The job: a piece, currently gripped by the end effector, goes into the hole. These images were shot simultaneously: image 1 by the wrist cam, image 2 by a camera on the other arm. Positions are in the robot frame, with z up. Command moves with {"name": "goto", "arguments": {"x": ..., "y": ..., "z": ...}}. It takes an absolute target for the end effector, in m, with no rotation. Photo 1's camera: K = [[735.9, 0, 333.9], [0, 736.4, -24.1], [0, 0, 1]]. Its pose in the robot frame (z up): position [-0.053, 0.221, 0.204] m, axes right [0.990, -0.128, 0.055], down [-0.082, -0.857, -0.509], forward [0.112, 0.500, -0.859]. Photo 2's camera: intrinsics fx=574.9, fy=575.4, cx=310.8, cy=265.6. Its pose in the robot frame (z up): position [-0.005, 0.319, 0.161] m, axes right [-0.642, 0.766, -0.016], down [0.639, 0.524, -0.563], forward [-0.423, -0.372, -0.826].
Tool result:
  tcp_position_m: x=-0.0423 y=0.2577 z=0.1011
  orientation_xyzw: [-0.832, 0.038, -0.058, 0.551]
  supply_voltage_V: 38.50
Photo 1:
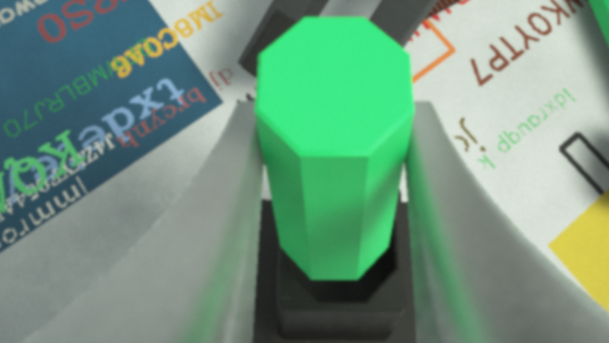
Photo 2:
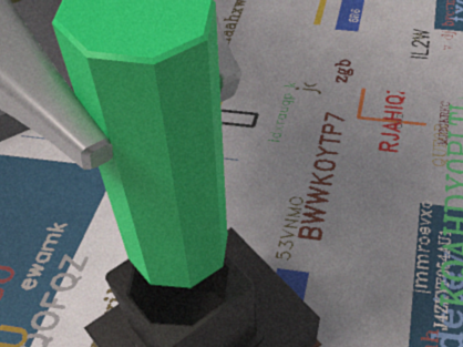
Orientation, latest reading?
[-0.832, 0.038, -0.058, 0.551]
